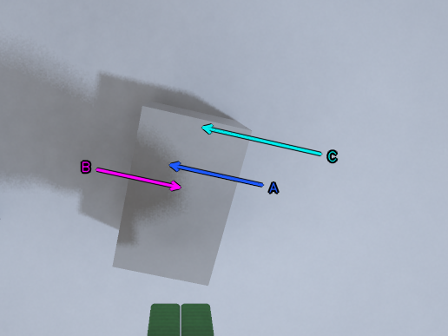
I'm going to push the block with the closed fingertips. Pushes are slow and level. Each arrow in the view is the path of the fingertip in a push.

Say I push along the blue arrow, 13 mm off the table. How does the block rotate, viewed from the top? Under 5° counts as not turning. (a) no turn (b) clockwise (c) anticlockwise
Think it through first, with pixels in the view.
The push goes from [261, 184] to [171, 165].
In the view, it goes mostly left.
The center of mass is at [178, 190].
The push's line passes above the center of mass.
Pushing left, above the center of mass, turns it counterclockwise.
Answer: c
